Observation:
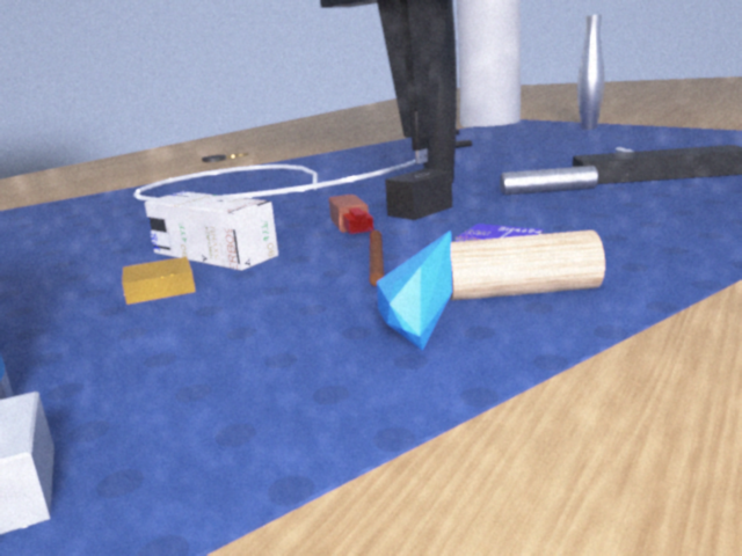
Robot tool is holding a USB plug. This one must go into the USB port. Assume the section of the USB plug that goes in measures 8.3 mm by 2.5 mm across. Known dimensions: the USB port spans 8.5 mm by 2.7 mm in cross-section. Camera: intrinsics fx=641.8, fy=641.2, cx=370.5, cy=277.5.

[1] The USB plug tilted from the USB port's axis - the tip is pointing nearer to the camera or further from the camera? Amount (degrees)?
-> 0°
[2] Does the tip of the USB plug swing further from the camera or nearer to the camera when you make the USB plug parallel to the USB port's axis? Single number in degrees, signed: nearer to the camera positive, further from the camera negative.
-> 0
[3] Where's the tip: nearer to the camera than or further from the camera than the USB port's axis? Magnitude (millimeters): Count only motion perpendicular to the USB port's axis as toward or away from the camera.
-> Unclear from this view: probably between 9.0 mm nearer and 5.0 mm further. I'd look again from closer, or from another side.
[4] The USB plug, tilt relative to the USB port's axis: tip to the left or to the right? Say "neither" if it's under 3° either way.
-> neither
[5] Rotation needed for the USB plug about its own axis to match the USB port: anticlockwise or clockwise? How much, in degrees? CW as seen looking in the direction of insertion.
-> Unclear from this view: probably between 5° clockwise and 30° anticlockwise. A closer look or another angle would help.
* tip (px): [421, 162]
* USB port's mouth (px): [422, 174]
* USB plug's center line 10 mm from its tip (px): [420, 143]
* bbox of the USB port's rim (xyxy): [415, 173, 428, 176]
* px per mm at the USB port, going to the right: 1.9
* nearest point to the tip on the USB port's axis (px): [421, 162]
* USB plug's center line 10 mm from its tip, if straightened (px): [420, 143]
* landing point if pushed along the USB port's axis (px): [422, 174]
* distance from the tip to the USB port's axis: 0.0 mm
